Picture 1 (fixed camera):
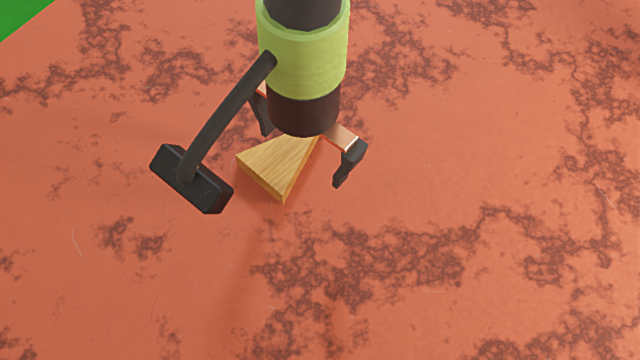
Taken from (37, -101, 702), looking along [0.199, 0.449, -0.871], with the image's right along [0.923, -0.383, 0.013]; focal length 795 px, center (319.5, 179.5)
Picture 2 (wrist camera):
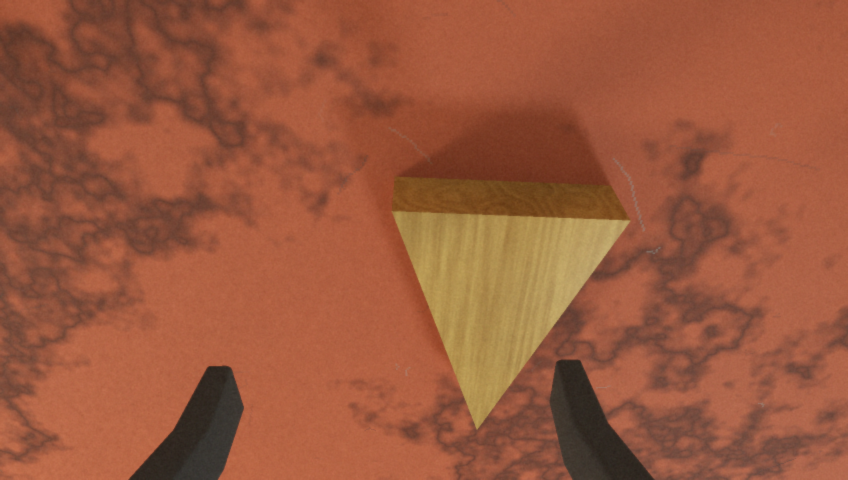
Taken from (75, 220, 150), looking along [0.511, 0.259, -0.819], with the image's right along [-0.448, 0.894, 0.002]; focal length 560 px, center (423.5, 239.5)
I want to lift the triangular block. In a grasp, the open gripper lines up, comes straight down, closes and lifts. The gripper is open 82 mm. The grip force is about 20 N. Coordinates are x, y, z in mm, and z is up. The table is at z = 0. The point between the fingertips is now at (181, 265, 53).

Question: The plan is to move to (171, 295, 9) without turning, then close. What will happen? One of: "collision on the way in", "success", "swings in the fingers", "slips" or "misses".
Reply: success
